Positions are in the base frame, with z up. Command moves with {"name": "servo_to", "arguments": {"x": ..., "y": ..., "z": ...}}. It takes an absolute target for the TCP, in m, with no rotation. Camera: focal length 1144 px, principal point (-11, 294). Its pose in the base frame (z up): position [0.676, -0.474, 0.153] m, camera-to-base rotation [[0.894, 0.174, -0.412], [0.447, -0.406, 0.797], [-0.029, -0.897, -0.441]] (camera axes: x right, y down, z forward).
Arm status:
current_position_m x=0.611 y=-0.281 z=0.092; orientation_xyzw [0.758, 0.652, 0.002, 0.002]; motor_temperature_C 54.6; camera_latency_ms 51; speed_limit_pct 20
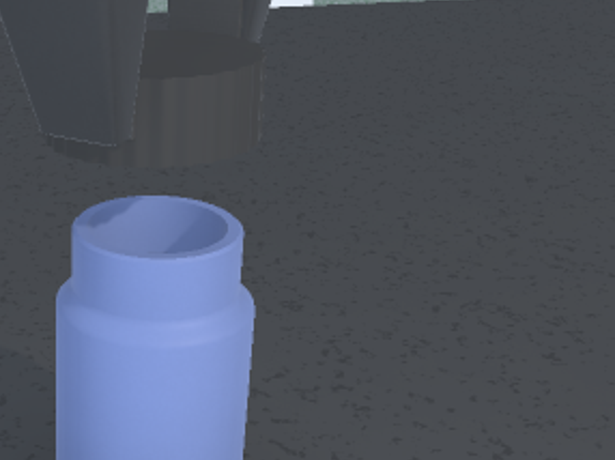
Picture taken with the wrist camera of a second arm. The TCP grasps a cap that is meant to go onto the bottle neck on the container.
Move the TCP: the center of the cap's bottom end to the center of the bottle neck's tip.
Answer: {"name": "servo_to", "arguments": {"x": 0.611, "y": -0.276, "z": 0.072}}
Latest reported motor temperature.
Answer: 54.6 C
